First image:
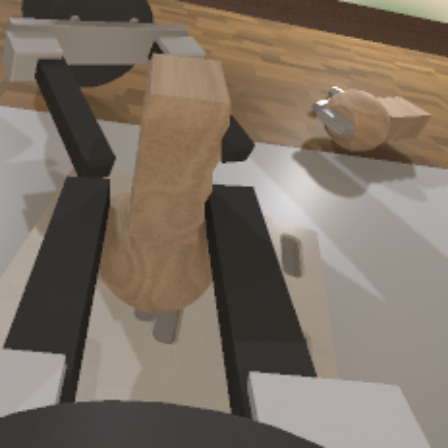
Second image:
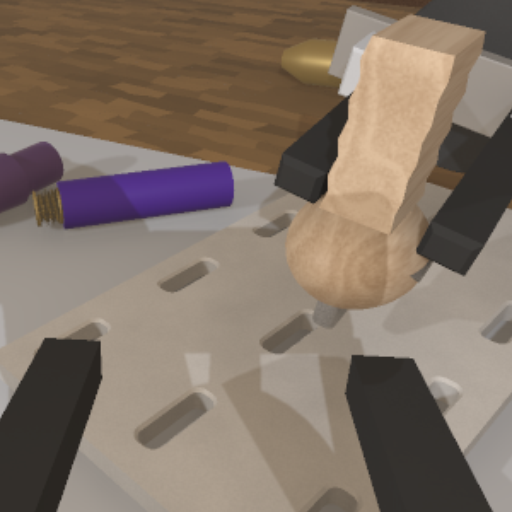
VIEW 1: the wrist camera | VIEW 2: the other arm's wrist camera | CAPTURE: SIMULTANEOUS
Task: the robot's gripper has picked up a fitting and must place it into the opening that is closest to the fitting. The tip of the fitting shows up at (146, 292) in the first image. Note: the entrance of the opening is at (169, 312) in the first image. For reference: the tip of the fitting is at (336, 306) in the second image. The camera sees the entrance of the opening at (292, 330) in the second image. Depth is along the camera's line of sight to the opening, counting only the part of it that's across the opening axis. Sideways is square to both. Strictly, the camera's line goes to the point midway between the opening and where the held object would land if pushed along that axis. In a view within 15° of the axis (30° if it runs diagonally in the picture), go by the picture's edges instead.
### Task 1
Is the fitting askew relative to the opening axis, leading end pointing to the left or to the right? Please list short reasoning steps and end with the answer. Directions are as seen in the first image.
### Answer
Leading end at (146, 292)
50 mm back along its center line: (169, 170)
If it were straight, that would be at (186, 173)
The difference has a component of 16.5 px to the left
At about 3.7 px/mm, that's 16.5 / 3.7 = 4.5 mm
Its top leans asin(4.5 / 50) = 5° that way, so its leading end points to the right
=> Right
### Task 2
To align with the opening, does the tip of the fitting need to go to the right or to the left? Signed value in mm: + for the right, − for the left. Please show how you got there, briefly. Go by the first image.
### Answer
Leading end at (146, 292), opening at (169, 312)
Gap along the axis ≈ 11.9 mm
Pushed straight in, it lands at (138, 314)
Its miss has a component of 27.9 px to the left
Scale that way ≈ 2.91 px/mm
Offset = 27.9 / 2.91 = 9.6 mm
=> 9.6
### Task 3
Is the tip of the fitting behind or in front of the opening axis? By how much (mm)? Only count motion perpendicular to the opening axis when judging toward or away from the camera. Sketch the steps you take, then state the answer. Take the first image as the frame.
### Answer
The first image: leading end at (146, 292), opening at (169, 312)
The second image: leading end at (336, 306), opening at (292, 330)
Let g be the gap along the axis, d the offset away from the first image's camera, and s the offset to the right in the first image
s ≈ -9.6 mm
In the first image it looks 2.7 mm out along the axis: 0.66 g + 0.75 d + 0.03 s = 2.7
In the second image it looks 9.3 mm out along the axis: 0.79 g - 0.51 d + 0.35 s = 9.3
Solving: g = 11.9 mm, d = -6.5 mm
=> In front, 6.5 mm
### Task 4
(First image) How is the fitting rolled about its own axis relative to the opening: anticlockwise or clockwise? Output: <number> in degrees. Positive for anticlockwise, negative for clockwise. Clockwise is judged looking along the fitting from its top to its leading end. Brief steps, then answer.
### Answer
Across its leading end, its midline runs from (136, 291) to (156, 293)
Matched to the opening, that would run from (136, 289) to (155, 295)
So it's rolled about 10° anticlockwise
=> 10
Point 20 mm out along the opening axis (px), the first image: (184, 274)
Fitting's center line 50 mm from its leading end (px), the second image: (389, 153)
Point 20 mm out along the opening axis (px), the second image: (301, 278)
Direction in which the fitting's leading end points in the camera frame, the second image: [-0.07, 0.75, 0.66]
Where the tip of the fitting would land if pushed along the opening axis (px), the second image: (329, 336)
